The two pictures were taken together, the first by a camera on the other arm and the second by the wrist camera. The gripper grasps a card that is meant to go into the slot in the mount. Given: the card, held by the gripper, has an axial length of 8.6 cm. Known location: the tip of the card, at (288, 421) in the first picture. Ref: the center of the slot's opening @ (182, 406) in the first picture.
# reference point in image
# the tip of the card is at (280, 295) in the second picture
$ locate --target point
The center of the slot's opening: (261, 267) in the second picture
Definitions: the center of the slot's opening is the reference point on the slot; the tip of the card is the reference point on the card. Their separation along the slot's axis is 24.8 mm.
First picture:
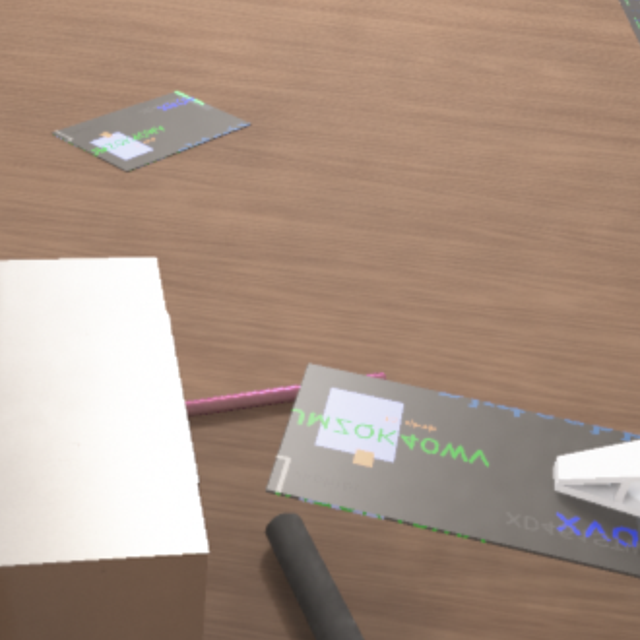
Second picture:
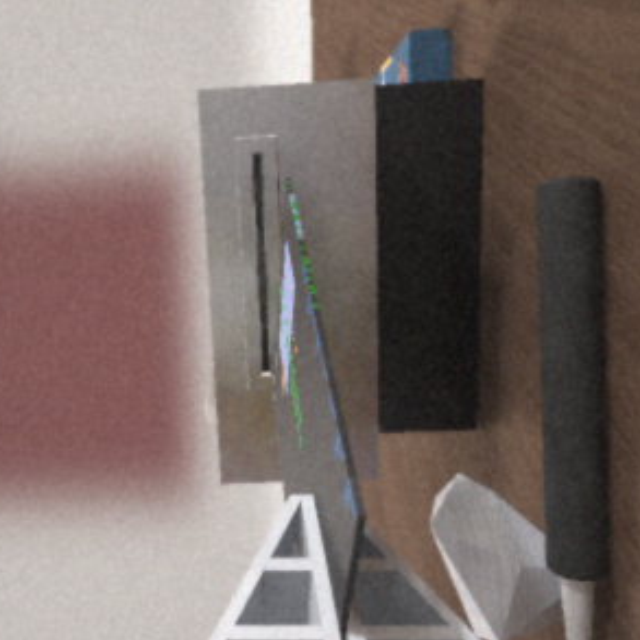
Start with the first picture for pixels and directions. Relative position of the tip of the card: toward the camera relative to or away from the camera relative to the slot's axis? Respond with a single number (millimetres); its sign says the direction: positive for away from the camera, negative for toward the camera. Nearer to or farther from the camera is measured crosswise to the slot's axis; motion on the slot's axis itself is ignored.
0.1
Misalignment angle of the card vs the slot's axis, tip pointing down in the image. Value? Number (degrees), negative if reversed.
-15
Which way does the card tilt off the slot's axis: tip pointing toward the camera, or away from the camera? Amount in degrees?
Away, 16°
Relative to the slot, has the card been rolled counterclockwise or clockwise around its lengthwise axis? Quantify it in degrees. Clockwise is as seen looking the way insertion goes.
Clockwise, 4°
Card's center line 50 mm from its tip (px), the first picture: (500, 469)
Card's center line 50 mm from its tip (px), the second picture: (304, 458)
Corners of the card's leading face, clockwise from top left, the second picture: (285, 184), (289, 184), (276, 387), (272, 387)
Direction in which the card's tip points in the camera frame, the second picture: [0.00, -0.56, 0.83]
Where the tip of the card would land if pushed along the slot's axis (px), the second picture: (277, 278)
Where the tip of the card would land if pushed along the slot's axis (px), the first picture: (183, 426)
